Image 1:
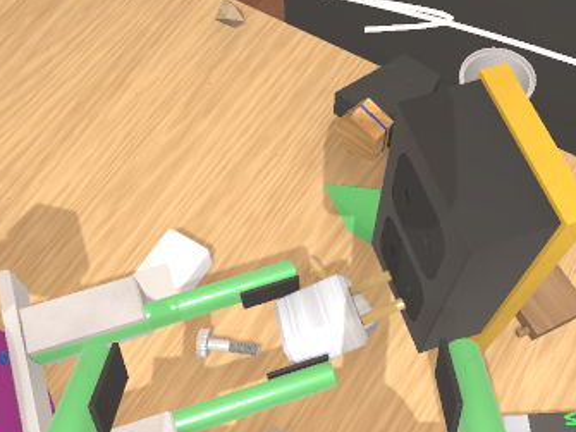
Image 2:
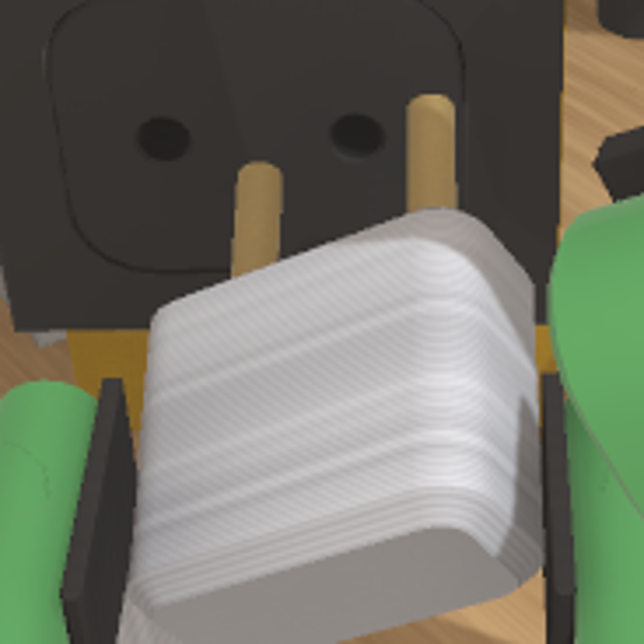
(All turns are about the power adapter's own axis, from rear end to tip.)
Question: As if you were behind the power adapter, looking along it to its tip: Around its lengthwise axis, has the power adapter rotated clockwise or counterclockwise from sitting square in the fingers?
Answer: counterclockwise
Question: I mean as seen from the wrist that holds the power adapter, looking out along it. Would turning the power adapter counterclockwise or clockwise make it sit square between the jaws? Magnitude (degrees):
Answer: 28.2° clockwise
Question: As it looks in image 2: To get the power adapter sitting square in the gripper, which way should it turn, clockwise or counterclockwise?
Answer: clockwise
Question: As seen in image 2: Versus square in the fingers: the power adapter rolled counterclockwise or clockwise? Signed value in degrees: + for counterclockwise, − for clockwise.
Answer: 28.2
